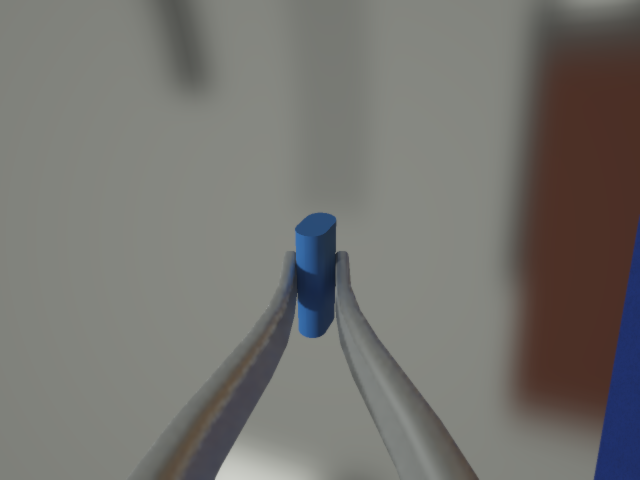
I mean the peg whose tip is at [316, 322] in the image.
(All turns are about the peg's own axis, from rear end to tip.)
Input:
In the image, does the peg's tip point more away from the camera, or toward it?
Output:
Away
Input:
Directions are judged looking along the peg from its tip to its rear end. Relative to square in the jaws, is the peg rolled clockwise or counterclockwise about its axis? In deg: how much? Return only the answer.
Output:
Counterclockwise, 23 degrees
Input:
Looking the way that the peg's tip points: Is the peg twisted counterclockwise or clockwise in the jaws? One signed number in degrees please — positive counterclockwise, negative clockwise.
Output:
-23
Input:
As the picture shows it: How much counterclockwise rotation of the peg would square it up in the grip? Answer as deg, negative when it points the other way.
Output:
23
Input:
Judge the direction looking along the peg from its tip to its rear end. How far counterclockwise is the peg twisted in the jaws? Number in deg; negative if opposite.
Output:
23
